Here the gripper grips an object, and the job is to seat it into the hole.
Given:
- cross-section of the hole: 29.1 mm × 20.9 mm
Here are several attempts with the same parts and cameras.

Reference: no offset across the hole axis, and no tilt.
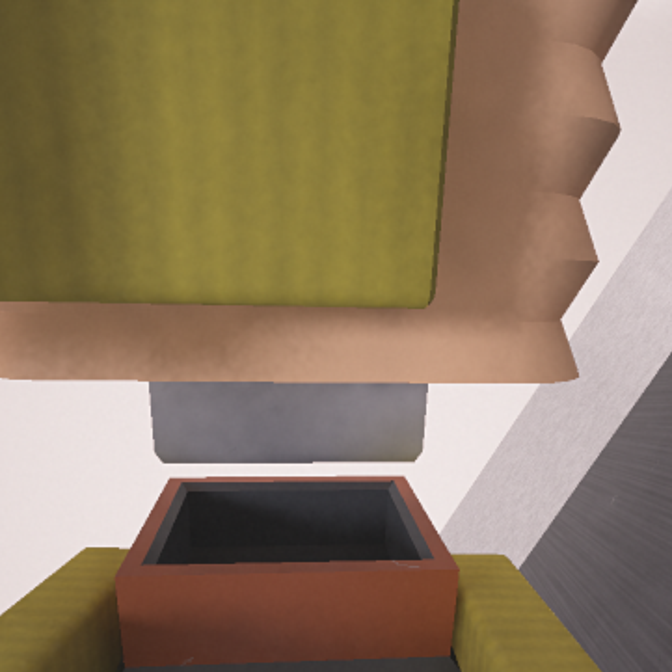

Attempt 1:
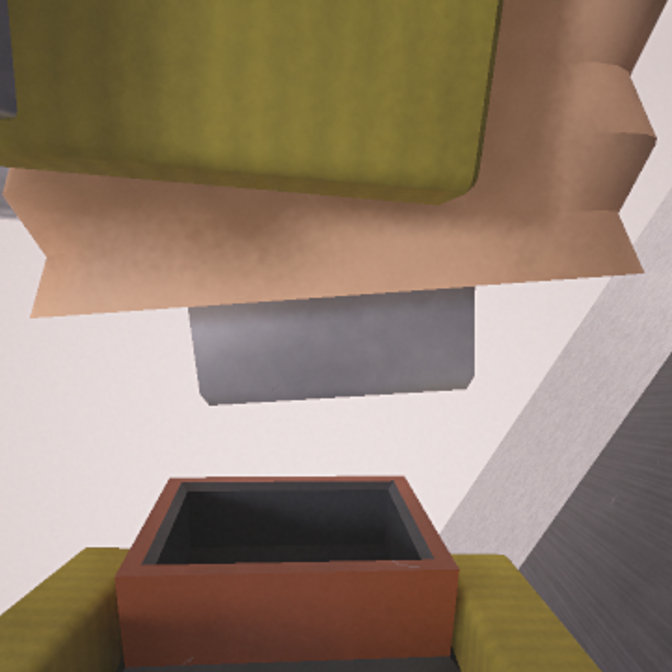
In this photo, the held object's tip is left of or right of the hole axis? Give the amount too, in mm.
6 mm right
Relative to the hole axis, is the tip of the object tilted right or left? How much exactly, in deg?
5° right
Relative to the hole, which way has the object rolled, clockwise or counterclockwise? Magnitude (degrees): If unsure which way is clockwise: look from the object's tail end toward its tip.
6° clockwise
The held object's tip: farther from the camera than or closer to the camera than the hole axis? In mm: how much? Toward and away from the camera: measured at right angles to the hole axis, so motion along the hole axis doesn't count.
0 mm

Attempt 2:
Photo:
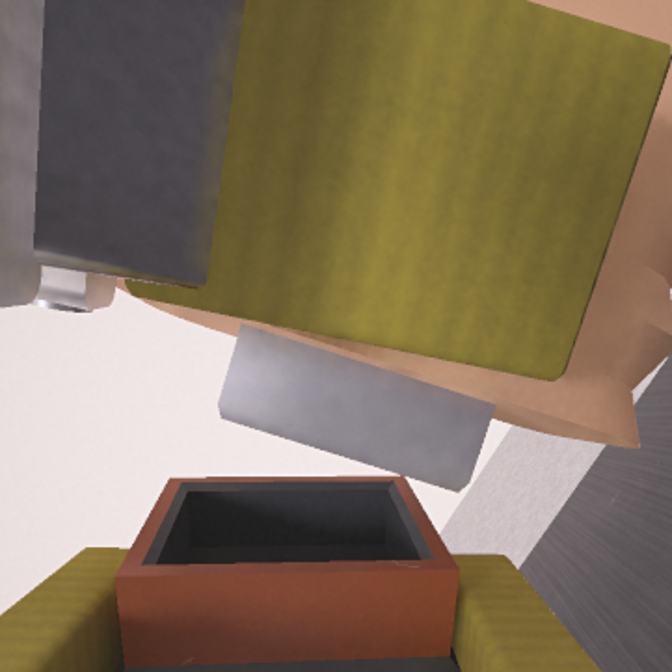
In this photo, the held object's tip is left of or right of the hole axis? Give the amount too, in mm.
6 mm right
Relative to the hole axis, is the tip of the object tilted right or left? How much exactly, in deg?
17° left
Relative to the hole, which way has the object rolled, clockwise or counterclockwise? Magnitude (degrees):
6° clockwise
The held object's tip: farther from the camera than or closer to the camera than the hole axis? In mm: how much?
0 mm

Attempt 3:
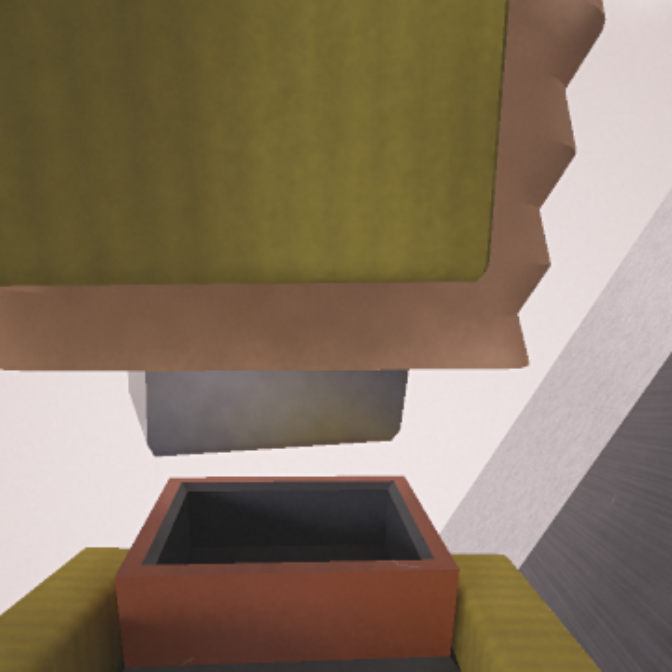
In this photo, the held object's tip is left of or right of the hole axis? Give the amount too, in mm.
4 mm left
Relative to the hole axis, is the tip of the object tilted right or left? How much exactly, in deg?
4° left
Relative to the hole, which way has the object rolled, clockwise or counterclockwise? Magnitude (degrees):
20° counterclockwise
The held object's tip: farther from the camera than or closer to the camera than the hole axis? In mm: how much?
0 mm

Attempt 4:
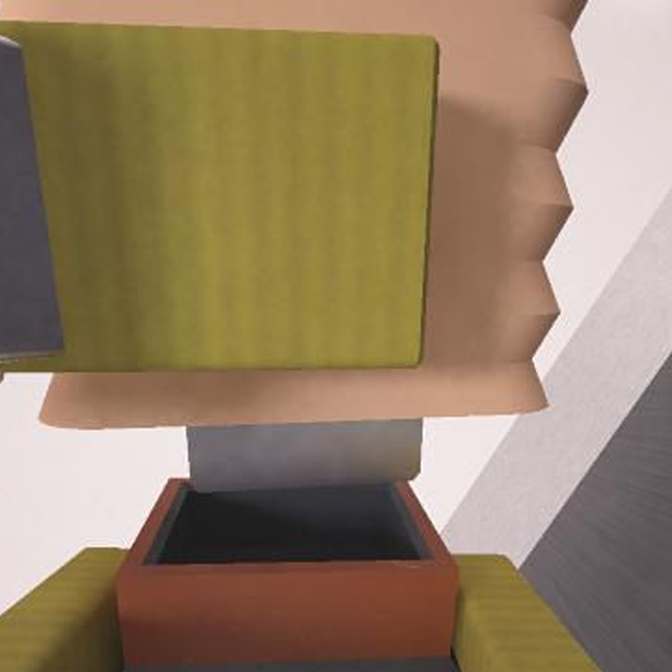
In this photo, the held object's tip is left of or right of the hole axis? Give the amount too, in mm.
1 mm right
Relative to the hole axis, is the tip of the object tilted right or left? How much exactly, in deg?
1° right
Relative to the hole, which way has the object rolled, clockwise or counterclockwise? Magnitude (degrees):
4° counterclockwise
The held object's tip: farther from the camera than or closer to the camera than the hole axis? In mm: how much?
7 mm farther
